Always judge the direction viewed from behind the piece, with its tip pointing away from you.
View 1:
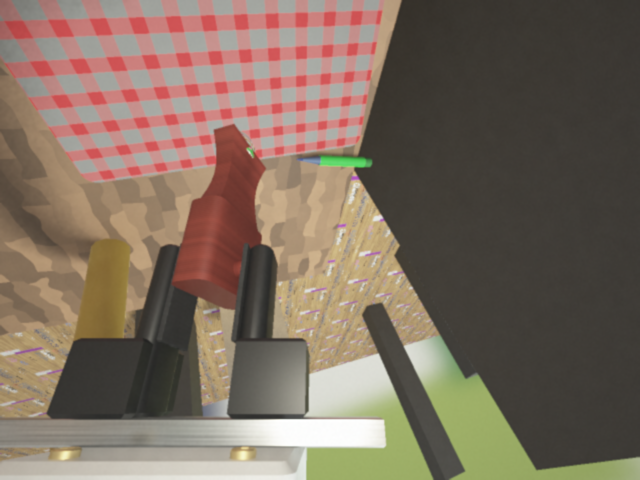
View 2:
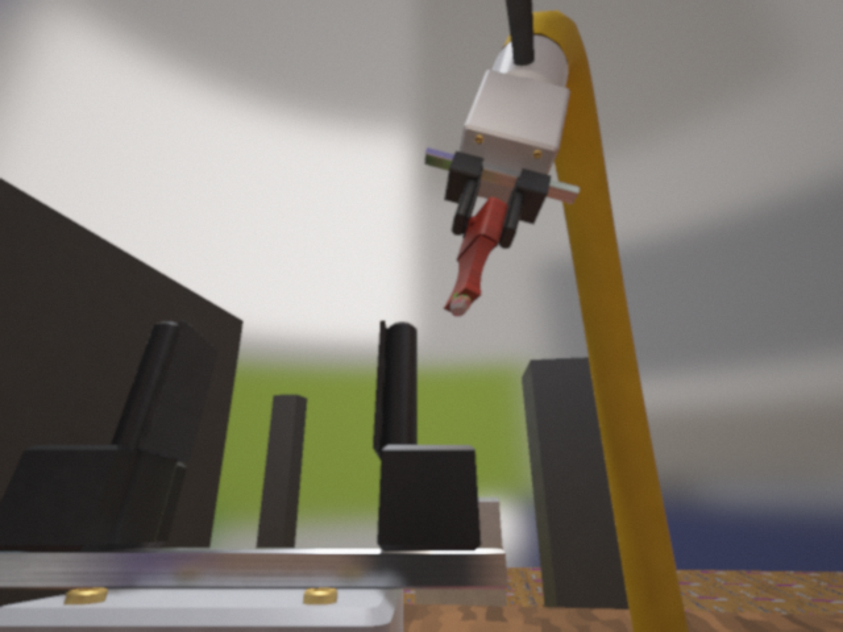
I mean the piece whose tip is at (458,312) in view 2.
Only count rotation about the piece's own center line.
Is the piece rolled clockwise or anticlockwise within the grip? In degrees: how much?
Anticlockwise, 18°
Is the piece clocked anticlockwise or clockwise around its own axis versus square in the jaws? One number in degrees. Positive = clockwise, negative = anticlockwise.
-18
